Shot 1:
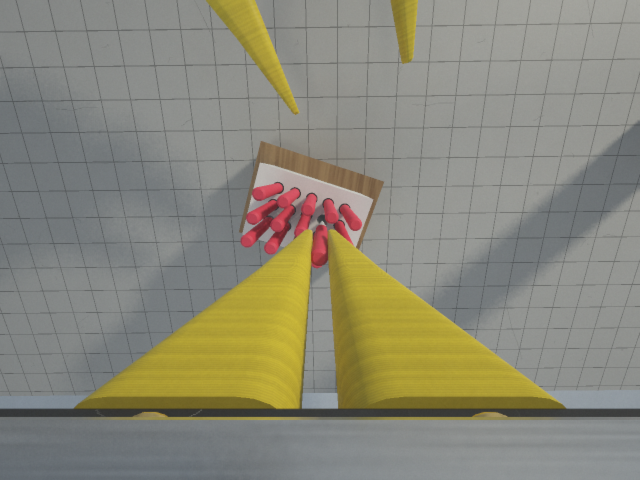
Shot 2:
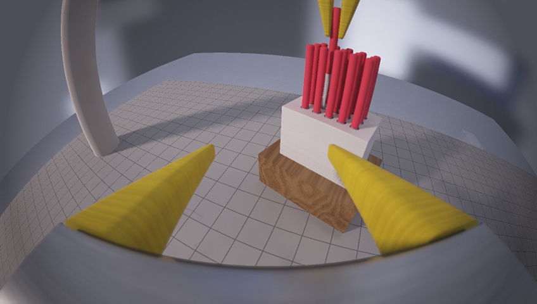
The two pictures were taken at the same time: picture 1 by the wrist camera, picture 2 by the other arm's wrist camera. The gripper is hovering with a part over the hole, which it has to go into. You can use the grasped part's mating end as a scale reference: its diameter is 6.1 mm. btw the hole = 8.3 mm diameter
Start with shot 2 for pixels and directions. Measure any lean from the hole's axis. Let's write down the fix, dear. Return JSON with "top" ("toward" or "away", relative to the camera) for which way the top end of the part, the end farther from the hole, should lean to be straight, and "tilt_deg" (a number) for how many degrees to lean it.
{"top": "away", "tilt_deg": 2}

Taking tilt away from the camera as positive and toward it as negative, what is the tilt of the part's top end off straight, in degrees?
-2°
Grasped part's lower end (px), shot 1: (322, 221)
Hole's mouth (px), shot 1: (322, 220)
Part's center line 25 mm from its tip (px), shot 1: (321, 227)
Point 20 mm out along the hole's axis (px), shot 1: (323, 225)
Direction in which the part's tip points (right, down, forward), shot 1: [0.02, -0.22, 0.98]
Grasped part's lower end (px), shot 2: (323, 106)
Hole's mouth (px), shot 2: (322, 107)
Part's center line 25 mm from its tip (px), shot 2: (328, 80)
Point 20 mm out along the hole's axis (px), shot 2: (326, 87)
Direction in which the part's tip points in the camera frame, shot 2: [-0.02, 0.75, 0.66]
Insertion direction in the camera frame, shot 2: [-0.01, 0.77, 0.64]
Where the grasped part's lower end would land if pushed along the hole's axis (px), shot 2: (323, 107)
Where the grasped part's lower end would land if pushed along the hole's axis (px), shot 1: (322, 221)

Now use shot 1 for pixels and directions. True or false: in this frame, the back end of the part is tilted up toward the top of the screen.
True
